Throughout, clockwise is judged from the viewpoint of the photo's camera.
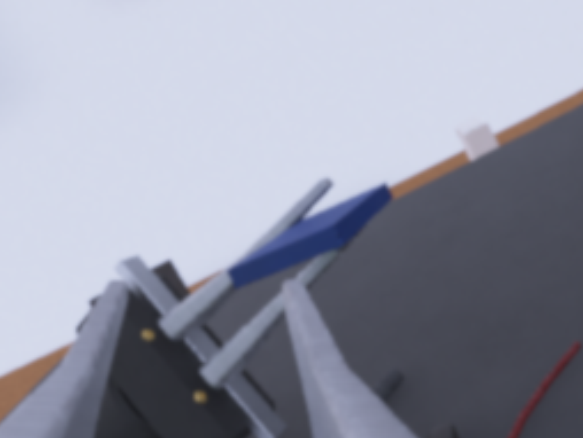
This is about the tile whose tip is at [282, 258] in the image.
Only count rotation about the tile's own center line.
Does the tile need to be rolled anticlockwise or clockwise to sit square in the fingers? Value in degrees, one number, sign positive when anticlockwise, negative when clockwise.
+20.8
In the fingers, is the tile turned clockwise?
Yes
